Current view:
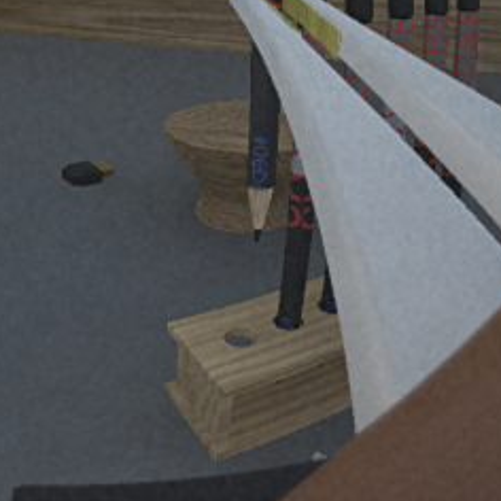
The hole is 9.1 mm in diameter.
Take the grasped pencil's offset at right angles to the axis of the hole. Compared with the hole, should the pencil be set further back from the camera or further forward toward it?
Further back

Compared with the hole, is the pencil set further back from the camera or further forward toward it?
Further forward

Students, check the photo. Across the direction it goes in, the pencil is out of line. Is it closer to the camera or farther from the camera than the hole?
Closer

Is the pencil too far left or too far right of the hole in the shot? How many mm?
Right, 1.8 mm

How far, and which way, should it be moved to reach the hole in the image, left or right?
1.8 mm left

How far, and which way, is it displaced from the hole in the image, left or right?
1.8 mm right
